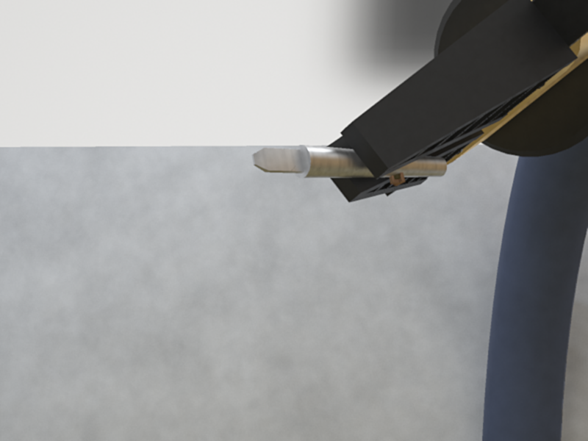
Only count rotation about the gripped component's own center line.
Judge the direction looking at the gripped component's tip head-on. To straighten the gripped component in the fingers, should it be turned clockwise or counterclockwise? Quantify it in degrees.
counterclockwise, 11.7°
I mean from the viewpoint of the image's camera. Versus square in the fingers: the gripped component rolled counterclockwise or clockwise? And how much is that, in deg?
clockwise, 11.7°
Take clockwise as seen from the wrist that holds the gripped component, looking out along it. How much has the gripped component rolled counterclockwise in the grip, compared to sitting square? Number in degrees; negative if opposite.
11.7
